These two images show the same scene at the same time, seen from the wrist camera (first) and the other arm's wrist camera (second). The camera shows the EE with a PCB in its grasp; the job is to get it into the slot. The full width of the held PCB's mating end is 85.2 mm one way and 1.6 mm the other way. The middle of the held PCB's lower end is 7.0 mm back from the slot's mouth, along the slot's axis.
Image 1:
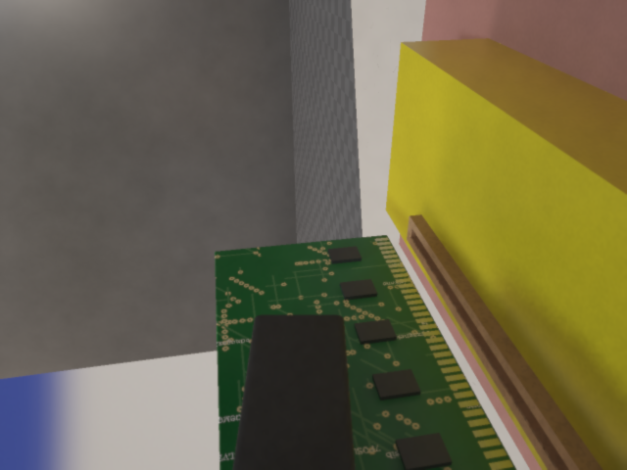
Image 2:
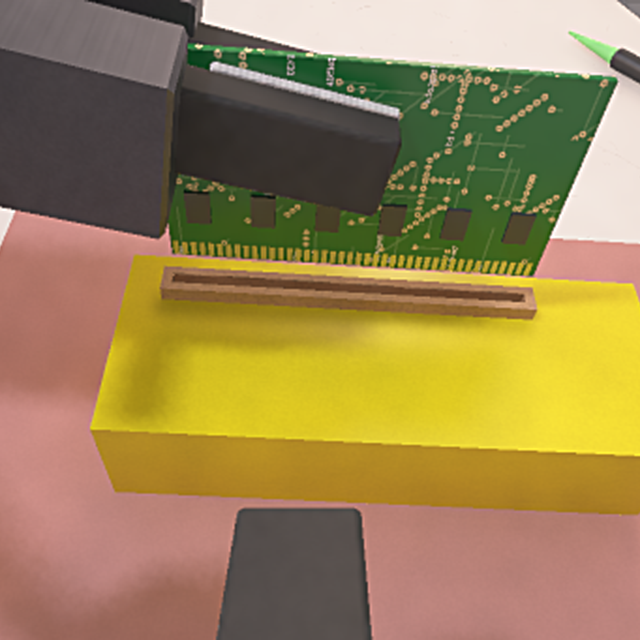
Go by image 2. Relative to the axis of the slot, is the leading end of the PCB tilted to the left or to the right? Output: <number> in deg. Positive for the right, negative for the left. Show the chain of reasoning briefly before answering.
Leading end at (354, 263)
30 mm back along its center line: (371, 145)
If it were straight, that would be at (370, 145)
The difference has a component of 0.7 px to the right
At about 5.05 px/mm, that's 0.7 / 5.05 = 0.1 mm
Its tail end leans asin(0.1 / 30) = 0° that way
Answer: 0
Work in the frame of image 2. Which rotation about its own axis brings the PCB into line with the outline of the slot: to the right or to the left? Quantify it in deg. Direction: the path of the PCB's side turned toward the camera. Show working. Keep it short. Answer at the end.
Across its leading end, its midline runs from (181, 253) to (524, 274)
Matched to the slot, that would run from (181, 253) to (524, 274)
So it's rolled about 0°
Answer: 0 degrees
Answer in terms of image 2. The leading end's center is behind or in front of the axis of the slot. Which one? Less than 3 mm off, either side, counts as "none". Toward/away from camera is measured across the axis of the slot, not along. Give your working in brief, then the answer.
Image 2: leading end at (354, 263), slot at (350, 287)
Image 1: leading end at (449, 350), slot at (483, 345)
Let g be the gap along the axis, d the offset away from image 2's camera, and s the offset to the right in image 2
s ≈ 0.2 mm
In image 2 it looks 5.5 mm out along the axis: 0.74 g + 0.68 d = 5.5
In image 1 it looks 0.1 mm across the axis (down is positive): 0.58 d - 0.81 s = 0.1
Solving: g = 7.0 mm, d = 0.5 mm
Answer: none
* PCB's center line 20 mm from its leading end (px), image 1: (353, 363)
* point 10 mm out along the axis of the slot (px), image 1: (436, 351)
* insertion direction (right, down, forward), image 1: [0.98, -0.10, 0.15]
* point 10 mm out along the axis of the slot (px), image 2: (355, 255)
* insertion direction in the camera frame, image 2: [-0.06, 0.55, 0.83]
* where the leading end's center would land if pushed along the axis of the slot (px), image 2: (351, 286)
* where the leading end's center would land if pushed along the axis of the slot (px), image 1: (482, 346)
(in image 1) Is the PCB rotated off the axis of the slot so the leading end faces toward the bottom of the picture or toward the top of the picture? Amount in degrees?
0 degrees
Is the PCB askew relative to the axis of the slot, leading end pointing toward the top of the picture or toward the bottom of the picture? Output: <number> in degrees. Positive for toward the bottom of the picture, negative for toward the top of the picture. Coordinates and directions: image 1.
0
